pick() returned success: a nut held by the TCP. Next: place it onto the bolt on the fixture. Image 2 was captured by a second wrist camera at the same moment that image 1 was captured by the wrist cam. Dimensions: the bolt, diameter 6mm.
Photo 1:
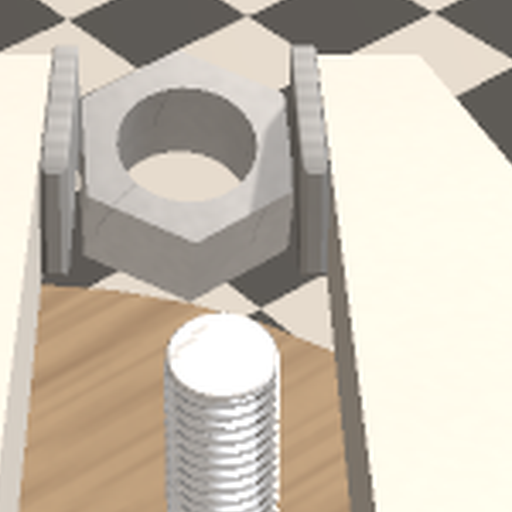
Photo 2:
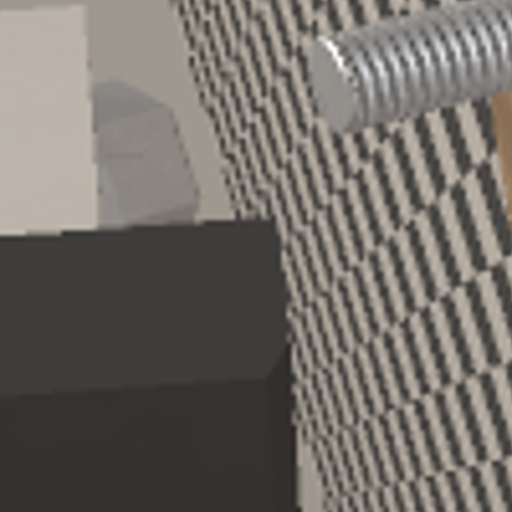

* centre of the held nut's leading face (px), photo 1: [181, 207]
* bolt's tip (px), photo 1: [221, 353]
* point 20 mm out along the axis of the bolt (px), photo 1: [222, 65]
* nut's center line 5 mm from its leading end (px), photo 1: [186, 145]
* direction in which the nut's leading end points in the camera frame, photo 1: [-0.05, 0.69, 0.72]
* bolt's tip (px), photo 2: [328, 86]
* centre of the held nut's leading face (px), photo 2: [152, 170]
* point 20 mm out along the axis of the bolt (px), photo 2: [1, 170]
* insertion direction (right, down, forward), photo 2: [0.92, -0.23, 0.31]
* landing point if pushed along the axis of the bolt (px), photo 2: [336, 122]
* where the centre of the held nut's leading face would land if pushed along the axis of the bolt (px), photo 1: [183, 365]

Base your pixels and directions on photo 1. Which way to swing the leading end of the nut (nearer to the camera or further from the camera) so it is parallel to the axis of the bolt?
nearer

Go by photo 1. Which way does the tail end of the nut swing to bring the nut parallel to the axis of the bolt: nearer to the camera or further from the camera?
further

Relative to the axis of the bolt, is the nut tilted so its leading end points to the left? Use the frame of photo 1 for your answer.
yes

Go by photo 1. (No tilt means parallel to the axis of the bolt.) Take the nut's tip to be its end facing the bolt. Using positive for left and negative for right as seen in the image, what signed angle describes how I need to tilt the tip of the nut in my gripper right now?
-3.5°

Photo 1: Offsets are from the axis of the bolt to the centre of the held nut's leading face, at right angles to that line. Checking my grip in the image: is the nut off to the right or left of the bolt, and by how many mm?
Left, 2.0 mm

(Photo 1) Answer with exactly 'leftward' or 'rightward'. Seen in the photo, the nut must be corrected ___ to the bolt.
rightward
